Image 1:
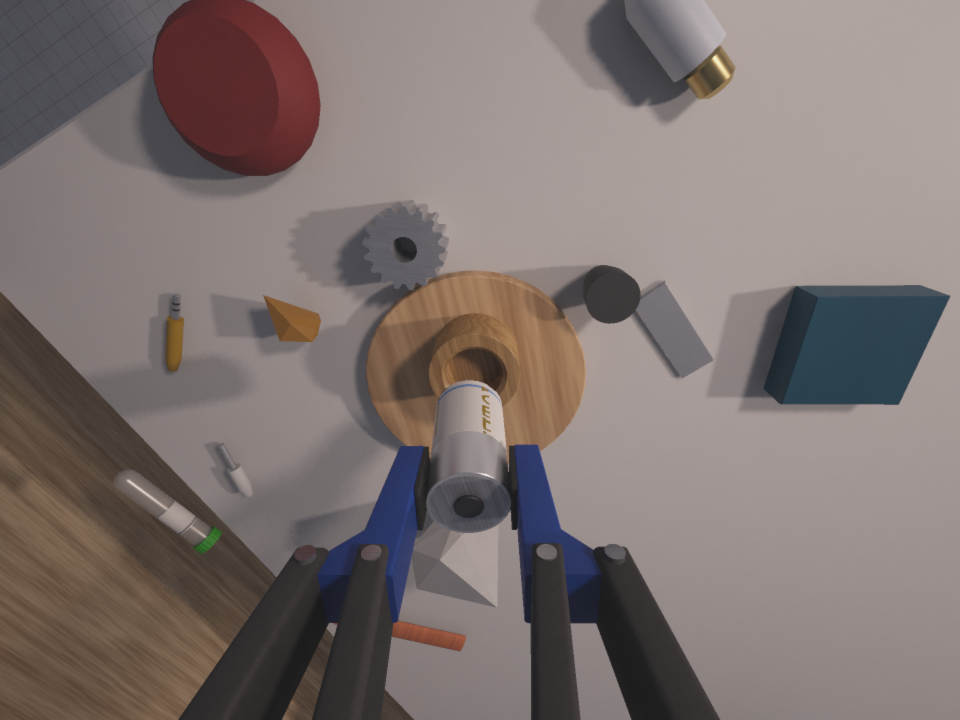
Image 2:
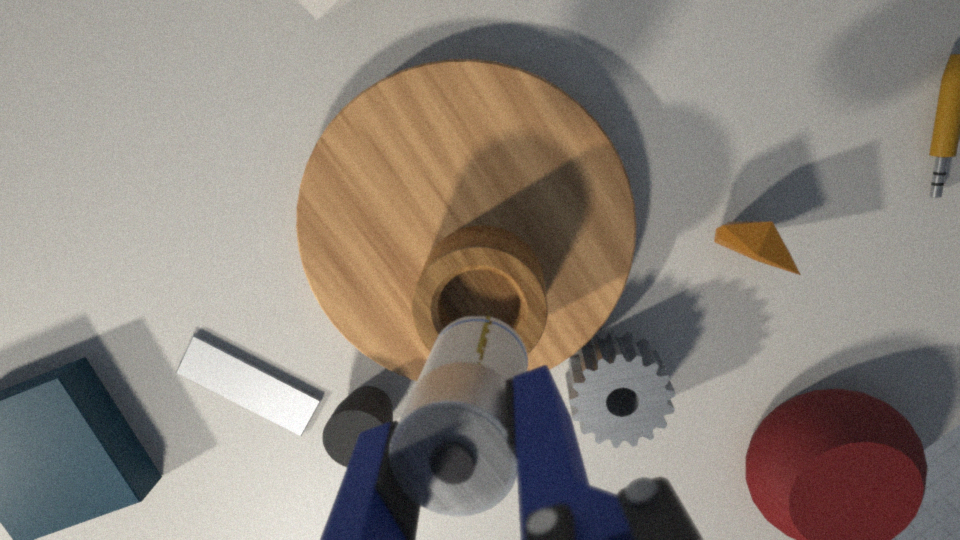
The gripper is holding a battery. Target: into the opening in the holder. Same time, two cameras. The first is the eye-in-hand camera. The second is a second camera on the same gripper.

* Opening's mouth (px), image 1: (474, 376)
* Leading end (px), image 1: (469, 407)
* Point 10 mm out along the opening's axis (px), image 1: (473, 387)
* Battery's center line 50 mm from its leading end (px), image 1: (468, 504)
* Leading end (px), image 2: (479, 360)
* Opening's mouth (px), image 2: (479, 311)
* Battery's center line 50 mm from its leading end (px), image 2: (452, 461)
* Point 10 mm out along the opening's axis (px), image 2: (477, 324)
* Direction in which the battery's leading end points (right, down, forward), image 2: [0.11, -0.27, 0.96]
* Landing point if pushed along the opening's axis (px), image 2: (484, 317)
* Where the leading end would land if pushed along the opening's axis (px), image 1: (472, 371)
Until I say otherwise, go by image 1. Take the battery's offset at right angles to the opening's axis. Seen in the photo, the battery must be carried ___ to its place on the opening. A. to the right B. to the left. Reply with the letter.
A
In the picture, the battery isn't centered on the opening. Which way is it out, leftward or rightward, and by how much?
Leftward, 1.1 mm
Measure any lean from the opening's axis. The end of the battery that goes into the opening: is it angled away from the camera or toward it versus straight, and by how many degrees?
Toward the camera, 3°
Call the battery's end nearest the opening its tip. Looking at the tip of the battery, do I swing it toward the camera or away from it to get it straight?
Away
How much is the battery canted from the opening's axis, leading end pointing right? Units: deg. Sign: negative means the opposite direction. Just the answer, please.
-3
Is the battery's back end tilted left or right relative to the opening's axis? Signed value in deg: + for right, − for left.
+3
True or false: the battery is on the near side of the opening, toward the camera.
True
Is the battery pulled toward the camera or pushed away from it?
pulled
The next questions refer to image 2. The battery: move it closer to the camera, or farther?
Closer
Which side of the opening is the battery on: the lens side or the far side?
the far side
